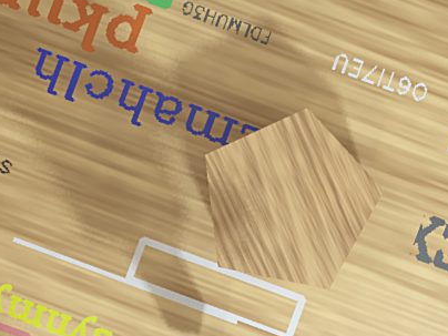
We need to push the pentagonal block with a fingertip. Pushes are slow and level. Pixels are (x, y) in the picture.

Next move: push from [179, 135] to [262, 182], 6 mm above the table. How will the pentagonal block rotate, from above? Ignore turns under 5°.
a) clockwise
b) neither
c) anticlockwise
b
